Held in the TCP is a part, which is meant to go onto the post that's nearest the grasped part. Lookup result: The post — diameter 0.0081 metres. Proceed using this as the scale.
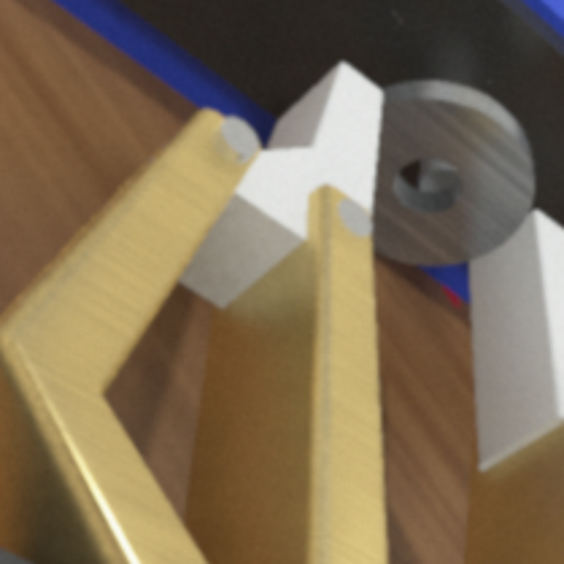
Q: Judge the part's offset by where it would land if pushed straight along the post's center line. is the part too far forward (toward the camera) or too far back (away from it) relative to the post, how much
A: too far forward, 6.5 mm
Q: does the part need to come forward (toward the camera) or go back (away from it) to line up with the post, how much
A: back, 6.5 mm
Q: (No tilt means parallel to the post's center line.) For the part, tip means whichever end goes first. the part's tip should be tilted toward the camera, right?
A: yes
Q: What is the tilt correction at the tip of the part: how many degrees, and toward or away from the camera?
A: 3° toward the camera
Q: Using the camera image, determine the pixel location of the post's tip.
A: x=446, y=188
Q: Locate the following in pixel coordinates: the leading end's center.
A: x=429, y=165
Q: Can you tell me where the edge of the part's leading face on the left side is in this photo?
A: x=329, y=160
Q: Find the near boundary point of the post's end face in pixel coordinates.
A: x=447, y=168
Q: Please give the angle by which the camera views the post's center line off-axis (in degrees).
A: 42°
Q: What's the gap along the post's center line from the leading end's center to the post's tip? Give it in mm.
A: 2.3 mm
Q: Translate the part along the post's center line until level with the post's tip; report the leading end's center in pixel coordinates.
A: x=430, y=155
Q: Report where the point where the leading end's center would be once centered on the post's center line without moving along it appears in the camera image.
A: x=446, y=199
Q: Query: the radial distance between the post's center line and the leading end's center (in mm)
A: 7.0 mm
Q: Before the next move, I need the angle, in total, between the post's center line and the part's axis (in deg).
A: 3°
